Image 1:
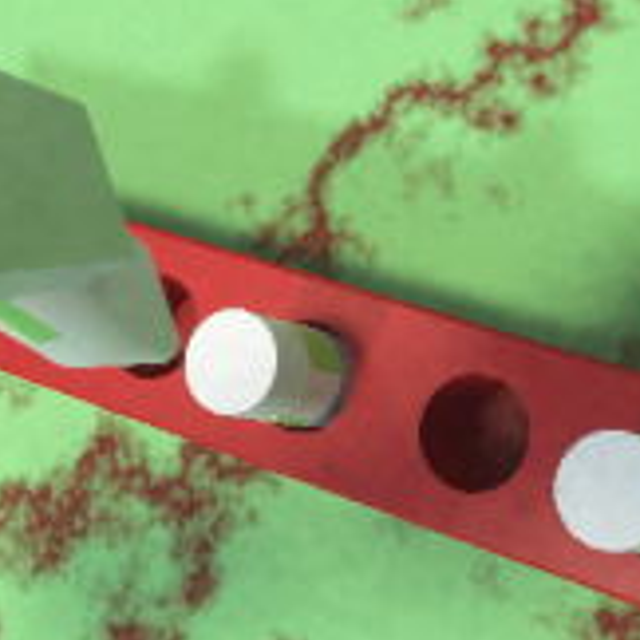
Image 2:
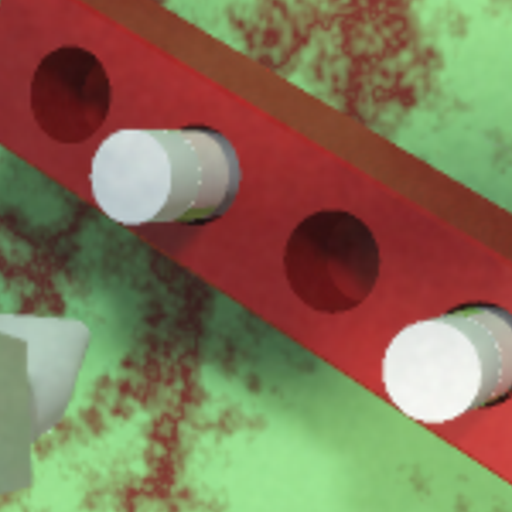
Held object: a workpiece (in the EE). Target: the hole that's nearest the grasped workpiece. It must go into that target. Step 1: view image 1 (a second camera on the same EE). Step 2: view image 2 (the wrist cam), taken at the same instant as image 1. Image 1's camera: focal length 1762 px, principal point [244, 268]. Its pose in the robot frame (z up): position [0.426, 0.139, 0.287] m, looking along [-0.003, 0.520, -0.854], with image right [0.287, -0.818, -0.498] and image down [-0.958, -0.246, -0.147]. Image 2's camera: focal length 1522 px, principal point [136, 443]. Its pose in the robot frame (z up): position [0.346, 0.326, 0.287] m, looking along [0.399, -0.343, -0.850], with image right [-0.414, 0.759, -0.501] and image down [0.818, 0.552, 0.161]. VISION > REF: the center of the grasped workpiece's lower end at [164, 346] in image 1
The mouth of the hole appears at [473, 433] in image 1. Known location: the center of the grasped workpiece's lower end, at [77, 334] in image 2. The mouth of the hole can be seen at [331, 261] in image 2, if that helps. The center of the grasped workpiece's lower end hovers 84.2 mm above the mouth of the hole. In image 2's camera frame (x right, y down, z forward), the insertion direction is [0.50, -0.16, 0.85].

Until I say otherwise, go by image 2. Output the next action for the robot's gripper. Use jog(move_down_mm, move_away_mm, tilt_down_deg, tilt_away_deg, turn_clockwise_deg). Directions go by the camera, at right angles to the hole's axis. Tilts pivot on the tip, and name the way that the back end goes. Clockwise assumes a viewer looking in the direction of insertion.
jog(-4.3, 0.1, -14, -4, 0)
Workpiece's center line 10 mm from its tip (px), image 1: [114, 312]
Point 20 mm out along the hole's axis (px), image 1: [418, 423]
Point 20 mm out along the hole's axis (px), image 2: [282, 268]
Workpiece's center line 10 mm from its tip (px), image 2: [33, 362]
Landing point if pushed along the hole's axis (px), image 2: [335, 286]
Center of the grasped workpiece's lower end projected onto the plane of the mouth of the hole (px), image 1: [463, 407]
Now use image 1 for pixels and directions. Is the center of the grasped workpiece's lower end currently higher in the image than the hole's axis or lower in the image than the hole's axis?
Higher
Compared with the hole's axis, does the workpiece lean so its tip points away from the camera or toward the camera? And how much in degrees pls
Toward, 4°
